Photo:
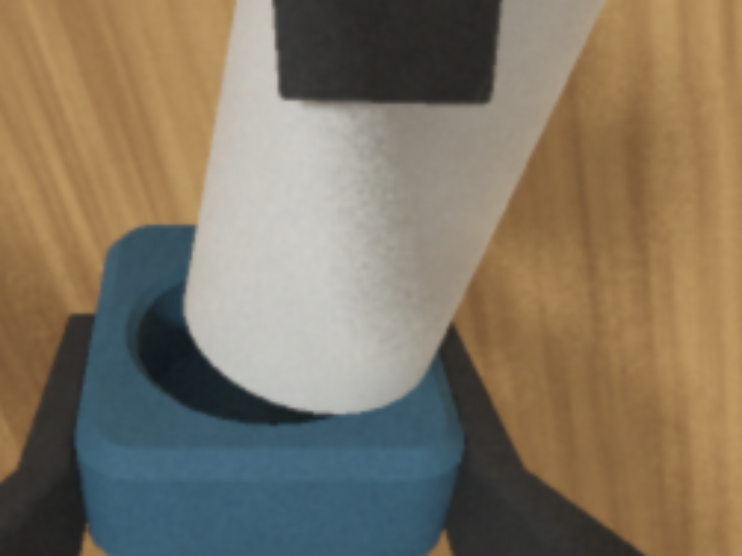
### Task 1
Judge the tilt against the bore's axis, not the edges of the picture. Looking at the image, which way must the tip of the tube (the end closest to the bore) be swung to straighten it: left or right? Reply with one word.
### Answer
right
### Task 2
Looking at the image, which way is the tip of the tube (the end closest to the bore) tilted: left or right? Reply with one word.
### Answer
left
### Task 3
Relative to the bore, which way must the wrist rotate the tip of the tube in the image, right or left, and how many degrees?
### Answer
Right, 9 degrees
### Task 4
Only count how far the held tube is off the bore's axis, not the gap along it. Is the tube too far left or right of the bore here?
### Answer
right
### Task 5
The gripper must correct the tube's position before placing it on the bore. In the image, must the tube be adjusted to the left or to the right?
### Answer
To the left
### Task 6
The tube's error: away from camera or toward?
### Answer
Toward the camera.
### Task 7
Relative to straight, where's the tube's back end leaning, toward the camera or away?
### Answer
It's leaning toward the camera.
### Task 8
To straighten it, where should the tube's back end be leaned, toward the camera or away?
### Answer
It should be leaned away from the camera.
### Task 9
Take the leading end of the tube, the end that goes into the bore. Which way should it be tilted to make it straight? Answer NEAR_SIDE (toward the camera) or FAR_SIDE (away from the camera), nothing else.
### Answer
NEAR_SIDE
